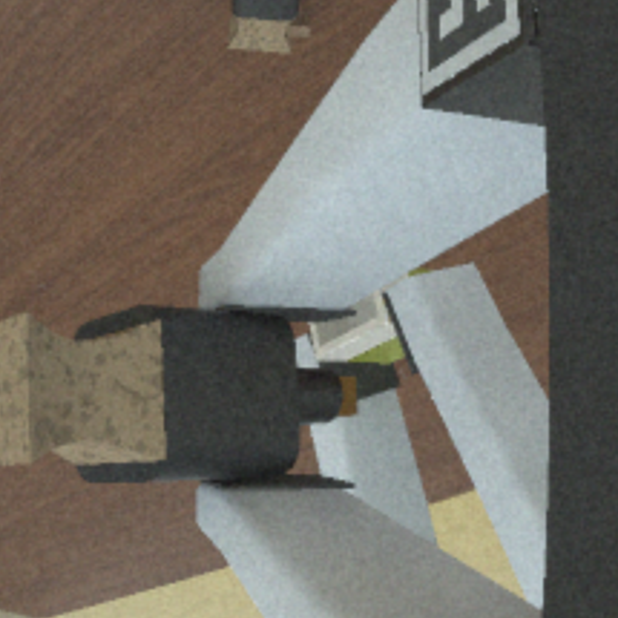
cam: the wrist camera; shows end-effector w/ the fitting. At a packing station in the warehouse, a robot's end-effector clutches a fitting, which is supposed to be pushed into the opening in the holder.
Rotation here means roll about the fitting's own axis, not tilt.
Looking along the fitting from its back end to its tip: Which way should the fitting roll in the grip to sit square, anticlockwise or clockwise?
clockwise
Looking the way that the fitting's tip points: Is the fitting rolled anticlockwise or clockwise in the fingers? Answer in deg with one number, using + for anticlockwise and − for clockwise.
5
